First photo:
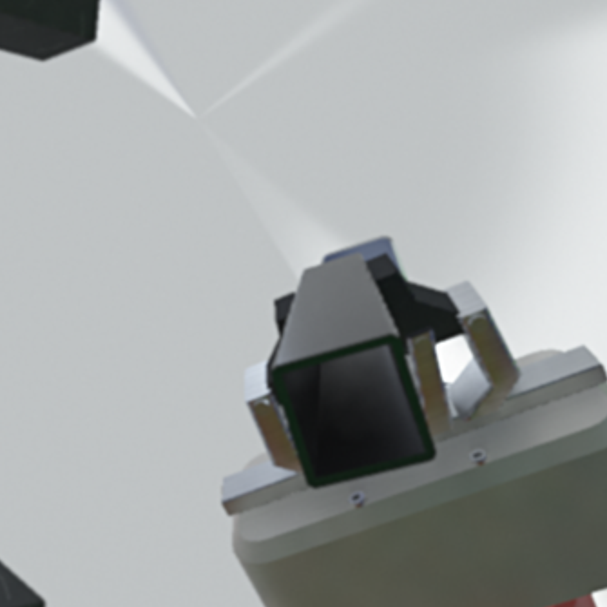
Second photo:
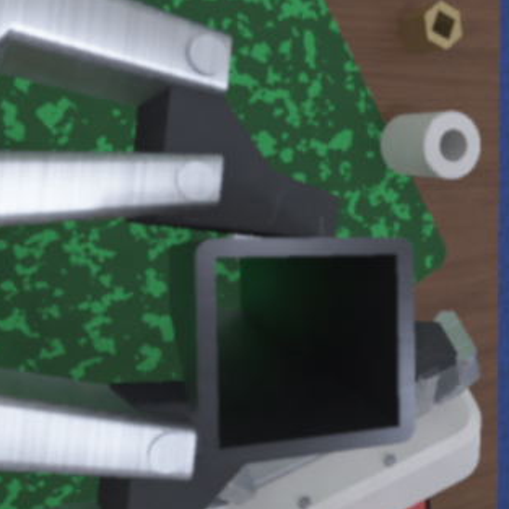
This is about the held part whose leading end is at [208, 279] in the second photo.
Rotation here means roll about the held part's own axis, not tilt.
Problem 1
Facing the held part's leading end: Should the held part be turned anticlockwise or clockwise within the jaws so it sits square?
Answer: anticlockwise
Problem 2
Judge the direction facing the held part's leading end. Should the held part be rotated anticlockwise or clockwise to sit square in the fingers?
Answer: anticlockwise
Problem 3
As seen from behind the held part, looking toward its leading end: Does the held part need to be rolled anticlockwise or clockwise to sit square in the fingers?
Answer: clockwise
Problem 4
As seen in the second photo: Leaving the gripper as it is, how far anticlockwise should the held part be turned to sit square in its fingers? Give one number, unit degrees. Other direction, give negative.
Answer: -6
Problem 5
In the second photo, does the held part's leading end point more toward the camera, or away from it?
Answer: away
